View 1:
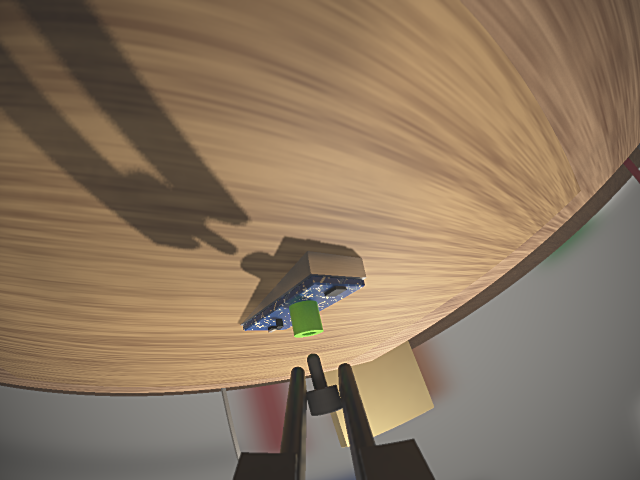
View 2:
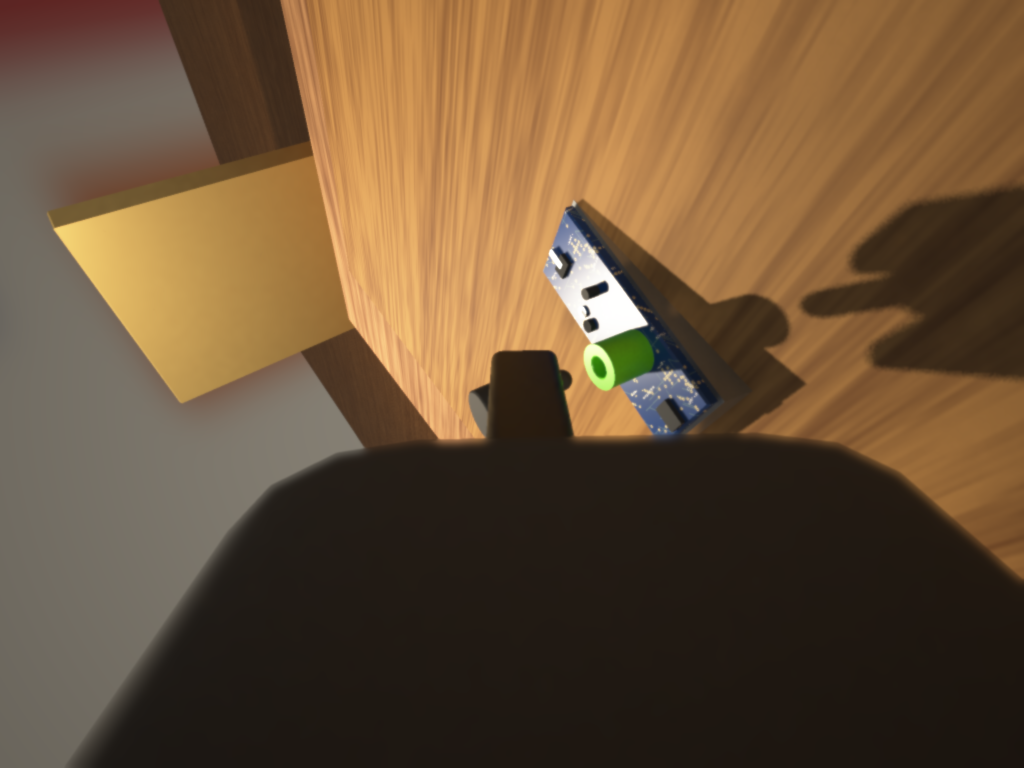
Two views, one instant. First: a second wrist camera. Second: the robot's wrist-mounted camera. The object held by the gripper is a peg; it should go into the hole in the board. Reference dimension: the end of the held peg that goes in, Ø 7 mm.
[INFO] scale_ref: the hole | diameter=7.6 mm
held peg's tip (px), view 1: [311, 353]
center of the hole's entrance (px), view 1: [308, 333]
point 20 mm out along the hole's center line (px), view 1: [316, 370]
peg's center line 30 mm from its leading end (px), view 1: [326, 407]
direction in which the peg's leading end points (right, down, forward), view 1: [-0.25, -0.85, 0.46]
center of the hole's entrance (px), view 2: [598, 367]
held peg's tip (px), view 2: [570, 376]
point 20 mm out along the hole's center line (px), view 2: [547, 388]
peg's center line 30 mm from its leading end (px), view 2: [488, 413]
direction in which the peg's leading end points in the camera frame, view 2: [0.85, -0.38, 0.36]
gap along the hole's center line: 11 mm
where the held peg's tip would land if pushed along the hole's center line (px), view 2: [597, 365]
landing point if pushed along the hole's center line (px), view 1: [307, 334]

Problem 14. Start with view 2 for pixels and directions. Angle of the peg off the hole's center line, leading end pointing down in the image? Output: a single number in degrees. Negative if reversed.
-2
